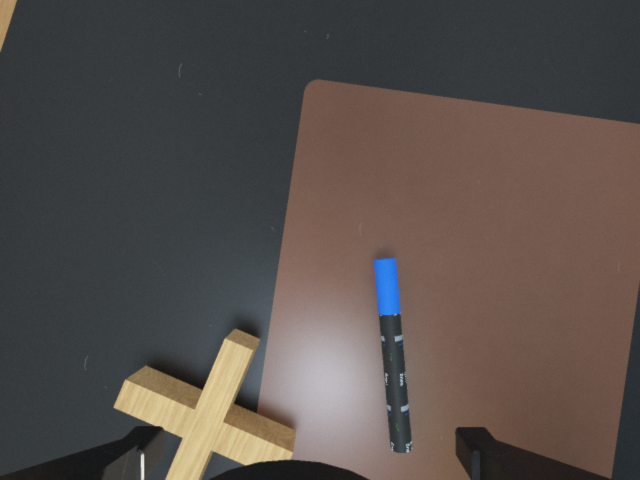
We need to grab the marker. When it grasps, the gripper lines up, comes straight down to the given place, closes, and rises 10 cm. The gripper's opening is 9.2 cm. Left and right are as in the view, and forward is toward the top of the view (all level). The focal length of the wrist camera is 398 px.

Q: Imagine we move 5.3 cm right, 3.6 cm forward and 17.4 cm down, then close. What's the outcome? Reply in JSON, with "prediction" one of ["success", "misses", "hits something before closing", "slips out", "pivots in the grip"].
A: {"prediction": "success"}
